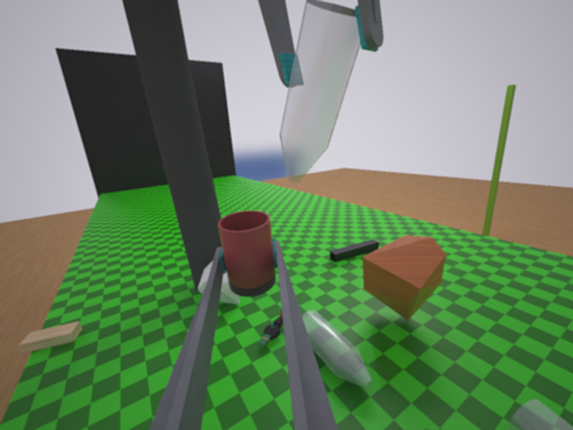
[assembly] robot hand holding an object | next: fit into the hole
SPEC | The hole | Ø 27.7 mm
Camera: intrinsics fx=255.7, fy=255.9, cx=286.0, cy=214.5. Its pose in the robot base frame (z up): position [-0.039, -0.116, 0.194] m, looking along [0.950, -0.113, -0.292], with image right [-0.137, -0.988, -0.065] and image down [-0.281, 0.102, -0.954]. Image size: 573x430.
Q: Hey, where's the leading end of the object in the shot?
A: (293, 179)
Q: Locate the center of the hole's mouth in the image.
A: (244, 220)
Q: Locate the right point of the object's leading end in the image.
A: (299, 180)
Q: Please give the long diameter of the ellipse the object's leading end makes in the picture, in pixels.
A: 11
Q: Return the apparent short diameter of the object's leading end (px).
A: 5
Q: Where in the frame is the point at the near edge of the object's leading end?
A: (294, 182)
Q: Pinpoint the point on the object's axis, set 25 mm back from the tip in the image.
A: (304, 138)
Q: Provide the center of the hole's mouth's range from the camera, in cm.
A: 15.1 cm
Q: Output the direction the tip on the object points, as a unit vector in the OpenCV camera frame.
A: [-0.21, 0.80, 0.56]
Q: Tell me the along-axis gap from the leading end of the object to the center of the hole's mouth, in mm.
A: 19.3
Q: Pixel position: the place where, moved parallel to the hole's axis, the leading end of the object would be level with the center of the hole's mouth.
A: (295, 210)
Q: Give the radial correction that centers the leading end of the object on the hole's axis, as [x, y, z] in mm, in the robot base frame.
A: [-6.4, 31.5, -1.2]
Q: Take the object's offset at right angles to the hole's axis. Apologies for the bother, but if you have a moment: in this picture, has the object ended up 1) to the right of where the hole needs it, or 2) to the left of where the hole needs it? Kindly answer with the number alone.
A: 1
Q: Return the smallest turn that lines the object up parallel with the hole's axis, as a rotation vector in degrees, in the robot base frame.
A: [-14, 14, -2]
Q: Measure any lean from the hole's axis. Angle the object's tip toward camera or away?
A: toward
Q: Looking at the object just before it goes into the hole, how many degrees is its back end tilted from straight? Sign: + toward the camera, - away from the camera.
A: +13.3°
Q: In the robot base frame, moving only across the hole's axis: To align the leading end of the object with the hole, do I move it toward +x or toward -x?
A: -x
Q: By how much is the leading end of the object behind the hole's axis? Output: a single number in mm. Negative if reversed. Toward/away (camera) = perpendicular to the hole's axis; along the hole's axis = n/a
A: 8.1
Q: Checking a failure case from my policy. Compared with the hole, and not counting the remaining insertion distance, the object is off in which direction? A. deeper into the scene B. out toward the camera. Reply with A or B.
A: A
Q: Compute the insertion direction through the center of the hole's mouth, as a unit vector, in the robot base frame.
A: [0.11, -0.01, -0.99]
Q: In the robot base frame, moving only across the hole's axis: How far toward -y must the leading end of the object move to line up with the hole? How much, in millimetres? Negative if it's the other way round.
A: -31.5
